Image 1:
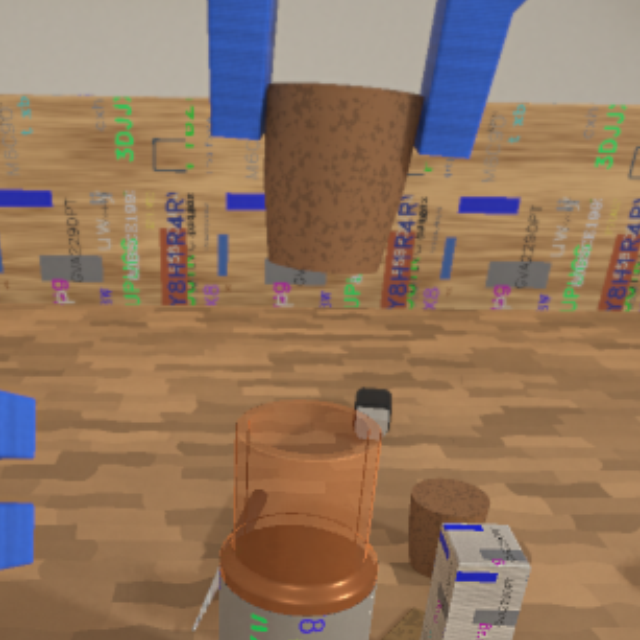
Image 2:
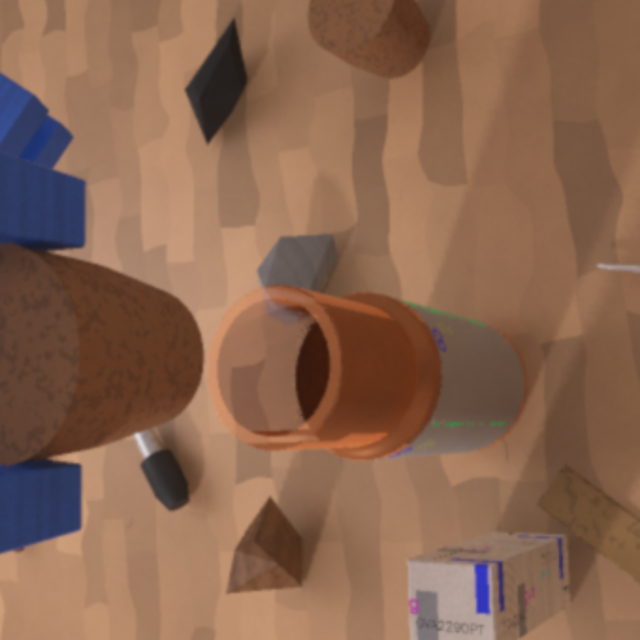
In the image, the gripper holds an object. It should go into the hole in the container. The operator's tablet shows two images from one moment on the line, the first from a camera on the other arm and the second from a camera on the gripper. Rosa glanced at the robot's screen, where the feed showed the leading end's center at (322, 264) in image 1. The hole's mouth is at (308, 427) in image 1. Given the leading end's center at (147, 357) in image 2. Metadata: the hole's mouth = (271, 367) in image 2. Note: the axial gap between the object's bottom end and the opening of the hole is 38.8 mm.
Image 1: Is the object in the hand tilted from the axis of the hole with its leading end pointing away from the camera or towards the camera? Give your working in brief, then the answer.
If it were straight, the object would be seen about 78° from end-on
It's seen about 83° from end-on
Its back end leans 83 - 78 = 5° away from the camera, so its leading end points towards the camera
=> towards

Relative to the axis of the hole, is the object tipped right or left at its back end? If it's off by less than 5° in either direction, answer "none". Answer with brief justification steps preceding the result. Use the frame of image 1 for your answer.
Leading end at (322, 264)
30 mm back along its center line: (342, 111)
If it were straight, that would be at (334, 111)
The difference has a component of 8.0 px right
At about 4.99 px/mm, that's 8.0 / 4.99 = 1.6 mm
Its back end leans asin(1.6 / 30) = 3° that way, so its leading end points left
=> none

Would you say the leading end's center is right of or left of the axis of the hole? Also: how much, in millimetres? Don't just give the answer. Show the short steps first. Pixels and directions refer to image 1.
Leading end at (322, 264), hole at (308, 427)
Gap along the axis ≈ 38.8 mm
Pushed straight in, it lands at (310, 425)
Its miss has a component of 1.7 px right
Scale that way ≈ 4.07 px/mm
Offset = 1.7 / 4.07 = 0.4 mm
=> right, 0.4 mm
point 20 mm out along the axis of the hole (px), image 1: (314, 348)
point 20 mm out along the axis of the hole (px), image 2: (212, 361)
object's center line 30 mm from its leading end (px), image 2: (14, 354)
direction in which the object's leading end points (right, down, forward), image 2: [0.48, -0.01, 0.88]
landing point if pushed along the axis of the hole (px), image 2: (274, 369)

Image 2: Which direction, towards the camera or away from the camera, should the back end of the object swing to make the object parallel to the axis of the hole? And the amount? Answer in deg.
away, 5°

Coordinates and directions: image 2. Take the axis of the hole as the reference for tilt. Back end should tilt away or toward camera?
away

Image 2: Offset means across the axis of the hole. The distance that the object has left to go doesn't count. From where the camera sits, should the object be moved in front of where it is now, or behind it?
behind

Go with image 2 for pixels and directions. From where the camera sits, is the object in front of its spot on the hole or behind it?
in front
